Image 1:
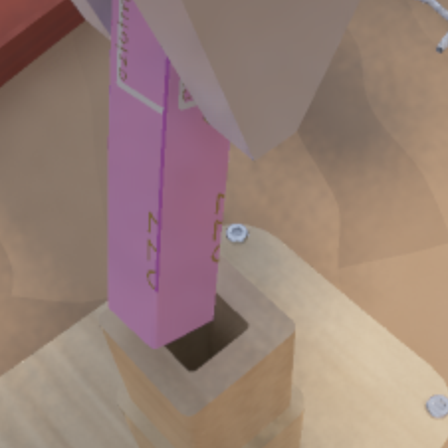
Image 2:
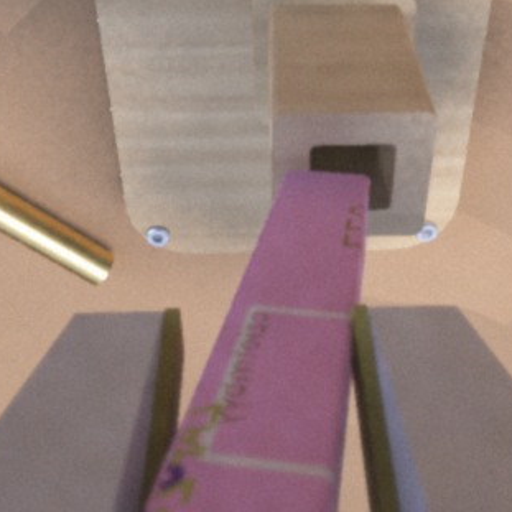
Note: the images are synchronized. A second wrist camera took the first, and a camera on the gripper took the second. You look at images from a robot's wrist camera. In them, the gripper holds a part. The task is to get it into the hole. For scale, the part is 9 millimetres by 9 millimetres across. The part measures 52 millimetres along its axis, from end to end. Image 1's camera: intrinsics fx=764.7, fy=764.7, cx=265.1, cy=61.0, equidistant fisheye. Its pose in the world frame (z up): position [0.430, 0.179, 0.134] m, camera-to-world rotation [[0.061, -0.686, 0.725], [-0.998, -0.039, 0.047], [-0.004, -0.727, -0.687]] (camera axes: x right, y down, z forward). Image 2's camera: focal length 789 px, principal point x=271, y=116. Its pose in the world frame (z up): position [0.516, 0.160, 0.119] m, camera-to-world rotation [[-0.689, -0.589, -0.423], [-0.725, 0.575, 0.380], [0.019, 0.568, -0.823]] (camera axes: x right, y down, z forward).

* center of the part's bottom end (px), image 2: x=325, y=211
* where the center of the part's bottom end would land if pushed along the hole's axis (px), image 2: x=324, y=197
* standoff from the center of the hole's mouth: 2.3 mm
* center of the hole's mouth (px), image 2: x=351, y=178
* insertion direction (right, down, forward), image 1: [0.00, 0.73, 0.69]
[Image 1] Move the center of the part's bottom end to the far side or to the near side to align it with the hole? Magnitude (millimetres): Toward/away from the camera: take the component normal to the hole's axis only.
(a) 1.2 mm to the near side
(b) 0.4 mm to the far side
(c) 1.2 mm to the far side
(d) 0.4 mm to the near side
a
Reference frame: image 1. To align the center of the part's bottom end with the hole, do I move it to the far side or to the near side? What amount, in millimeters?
near side, 1.2 mm
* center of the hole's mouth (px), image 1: x=195, y=324
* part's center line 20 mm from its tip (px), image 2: x=303, y=303
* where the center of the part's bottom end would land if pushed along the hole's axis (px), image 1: x=162, y=321
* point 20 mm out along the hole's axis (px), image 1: x=179, y=229
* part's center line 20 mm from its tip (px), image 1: x=167, y=165
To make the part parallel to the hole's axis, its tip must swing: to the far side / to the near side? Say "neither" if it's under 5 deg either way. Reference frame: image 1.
far side
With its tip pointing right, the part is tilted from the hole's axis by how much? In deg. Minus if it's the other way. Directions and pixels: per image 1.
-11
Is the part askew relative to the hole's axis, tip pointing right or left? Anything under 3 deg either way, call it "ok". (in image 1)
left
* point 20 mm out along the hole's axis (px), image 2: x=374, y=322
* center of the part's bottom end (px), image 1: x=160, y=312
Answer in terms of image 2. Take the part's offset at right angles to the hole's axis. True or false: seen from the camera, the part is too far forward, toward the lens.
False
